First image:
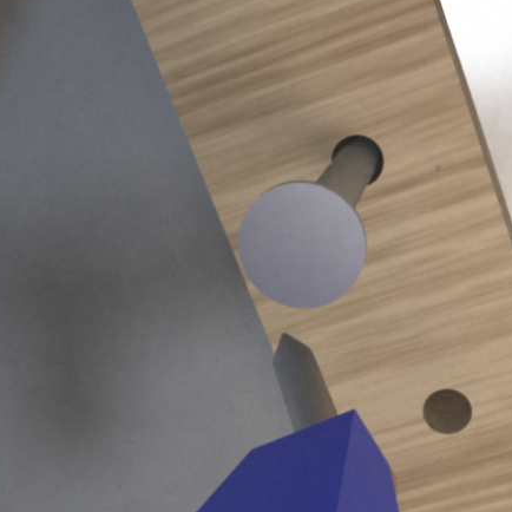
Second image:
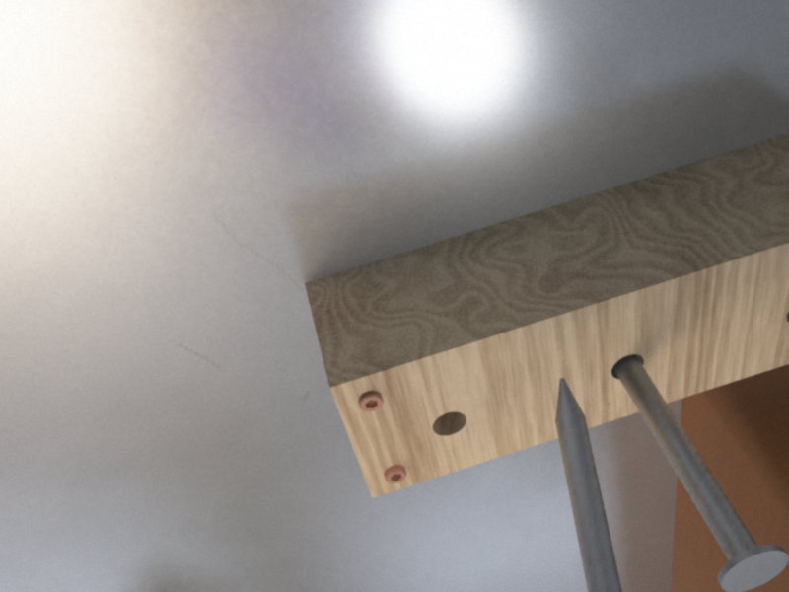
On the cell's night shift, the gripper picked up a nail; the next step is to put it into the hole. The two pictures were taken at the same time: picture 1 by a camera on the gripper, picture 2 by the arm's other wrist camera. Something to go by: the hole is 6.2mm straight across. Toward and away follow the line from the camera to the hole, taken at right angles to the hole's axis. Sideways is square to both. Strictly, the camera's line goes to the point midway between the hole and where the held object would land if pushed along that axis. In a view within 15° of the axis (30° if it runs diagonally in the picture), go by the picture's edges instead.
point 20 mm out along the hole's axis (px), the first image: [443, 485]
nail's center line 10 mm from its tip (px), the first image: [298, 373]
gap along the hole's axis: 9 mm
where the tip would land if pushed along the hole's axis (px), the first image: [296, 312]
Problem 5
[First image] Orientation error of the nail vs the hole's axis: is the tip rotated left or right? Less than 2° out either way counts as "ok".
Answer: left
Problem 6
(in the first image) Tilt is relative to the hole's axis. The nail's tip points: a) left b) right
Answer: a
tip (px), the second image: [562, 378]
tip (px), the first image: [284, 335]
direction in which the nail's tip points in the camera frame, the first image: [-0.21, -0.41, 0.89]
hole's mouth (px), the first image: [447, 411]
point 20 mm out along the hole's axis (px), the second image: [484, 519]
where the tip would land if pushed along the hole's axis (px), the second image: [541, 340]
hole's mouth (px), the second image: [449, 423]
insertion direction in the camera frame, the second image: [-0.23, -0.64, 0.74]
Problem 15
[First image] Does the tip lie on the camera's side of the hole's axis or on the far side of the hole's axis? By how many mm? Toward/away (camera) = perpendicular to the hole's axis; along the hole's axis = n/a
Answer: 8 mm to the camera's side
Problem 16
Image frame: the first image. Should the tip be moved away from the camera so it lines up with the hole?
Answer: yes
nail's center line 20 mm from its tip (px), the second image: [587, 503]
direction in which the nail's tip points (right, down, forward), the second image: [-0.08, -0.85, 0.53]
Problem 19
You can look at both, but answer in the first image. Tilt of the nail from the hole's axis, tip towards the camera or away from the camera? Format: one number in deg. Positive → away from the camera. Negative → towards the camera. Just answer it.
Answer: -1
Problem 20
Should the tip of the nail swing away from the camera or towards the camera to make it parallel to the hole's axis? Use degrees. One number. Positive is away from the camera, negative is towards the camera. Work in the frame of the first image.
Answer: 1
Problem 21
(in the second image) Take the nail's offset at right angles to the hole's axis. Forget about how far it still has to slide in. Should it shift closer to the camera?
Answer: No
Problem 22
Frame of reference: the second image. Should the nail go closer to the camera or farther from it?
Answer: Farther
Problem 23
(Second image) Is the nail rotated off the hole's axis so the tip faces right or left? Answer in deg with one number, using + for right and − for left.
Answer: 14
